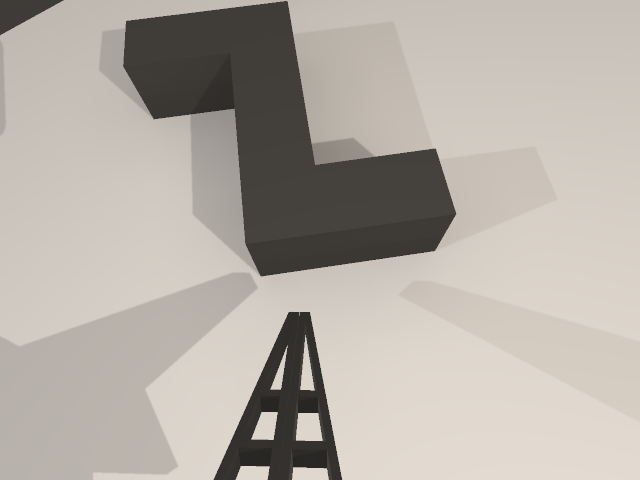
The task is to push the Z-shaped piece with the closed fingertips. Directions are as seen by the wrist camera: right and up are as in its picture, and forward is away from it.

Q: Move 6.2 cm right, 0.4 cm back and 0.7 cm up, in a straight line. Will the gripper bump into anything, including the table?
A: No

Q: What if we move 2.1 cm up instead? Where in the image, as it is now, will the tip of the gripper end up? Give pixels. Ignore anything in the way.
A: (299, 246)

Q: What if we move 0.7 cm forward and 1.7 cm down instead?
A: (300, 369)
